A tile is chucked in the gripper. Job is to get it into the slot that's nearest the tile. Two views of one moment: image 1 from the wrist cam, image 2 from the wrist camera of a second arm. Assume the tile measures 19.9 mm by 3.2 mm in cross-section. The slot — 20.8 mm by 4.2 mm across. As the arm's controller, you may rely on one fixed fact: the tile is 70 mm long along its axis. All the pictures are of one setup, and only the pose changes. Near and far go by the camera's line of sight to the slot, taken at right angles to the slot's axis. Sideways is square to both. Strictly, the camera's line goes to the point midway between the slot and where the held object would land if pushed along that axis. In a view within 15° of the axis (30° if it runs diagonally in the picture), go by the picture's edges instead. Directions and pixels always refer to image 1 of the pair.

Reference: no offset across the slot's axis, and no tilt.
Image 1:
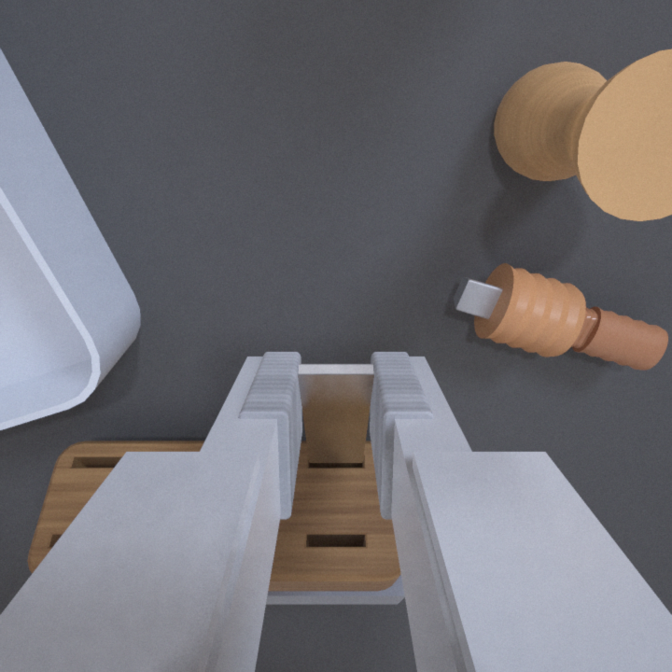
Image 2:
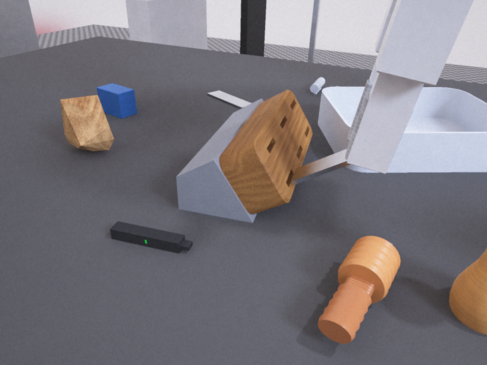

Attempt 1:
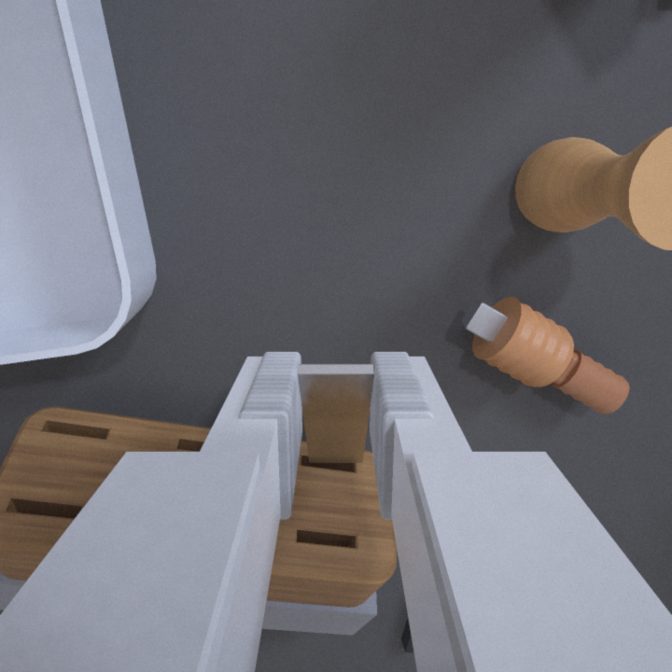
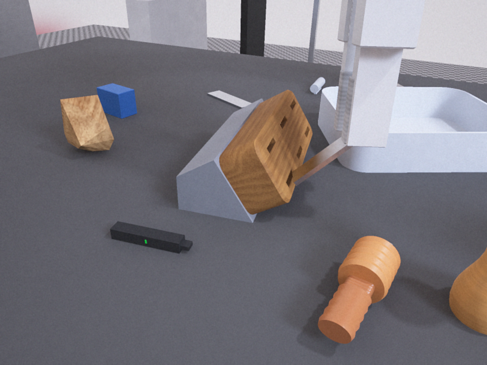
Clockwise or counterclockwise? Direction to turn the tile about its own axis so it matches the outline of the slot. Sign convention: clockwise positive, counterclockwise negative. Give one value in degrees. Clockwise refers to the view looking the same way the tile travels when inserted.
1.7
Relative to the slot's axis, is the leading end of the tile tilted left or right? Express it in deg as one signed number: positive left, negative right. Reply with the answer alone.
-9.1
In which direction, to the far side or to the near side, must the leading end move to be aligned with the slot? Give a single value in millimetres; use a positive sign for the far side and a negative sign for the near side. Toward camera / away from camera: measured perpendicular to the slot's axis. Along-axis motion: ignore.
-1.4
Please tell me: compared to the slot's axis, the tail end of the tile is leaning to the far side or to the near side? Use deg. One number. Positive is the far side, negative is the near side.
-15.1
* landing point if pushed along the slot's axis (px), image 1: (334, 462)
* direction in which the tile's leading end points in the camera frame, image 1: [0.00, 0.54, 0.84]

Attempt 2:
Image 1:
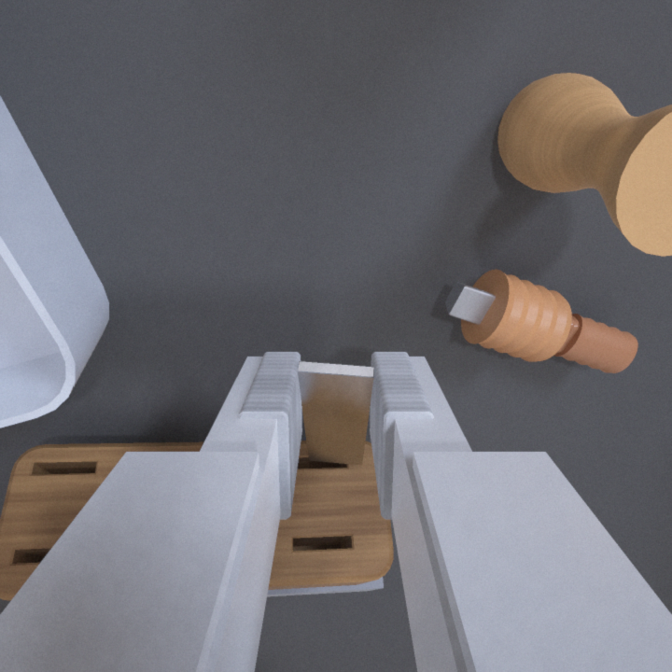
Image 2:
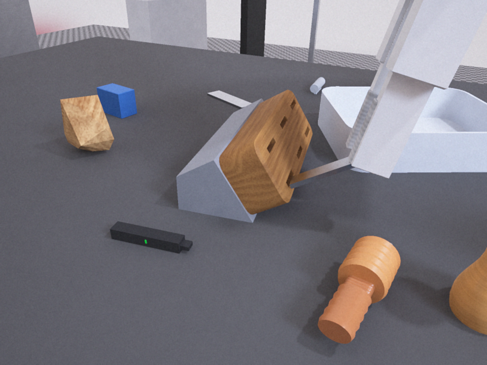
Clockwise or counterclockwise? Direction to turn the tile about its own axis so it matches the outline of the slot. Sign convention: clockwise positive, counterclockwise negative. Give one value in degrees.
-8.5
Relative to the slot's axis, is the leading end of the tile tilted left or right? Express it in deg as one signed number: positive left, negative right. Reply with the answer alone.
-8.8
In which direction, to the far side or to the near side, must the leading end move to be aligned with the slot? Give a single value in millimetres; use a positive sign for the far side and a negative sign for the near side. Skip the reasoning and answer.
-3.5
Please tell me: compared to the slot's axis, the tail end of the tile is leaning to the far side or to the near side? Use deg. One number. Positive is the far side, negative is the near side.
0.7
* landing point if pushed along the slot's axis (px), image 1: (335, 459)
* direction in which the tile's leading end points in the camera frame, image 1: [0.00, 0.54, 0.84]
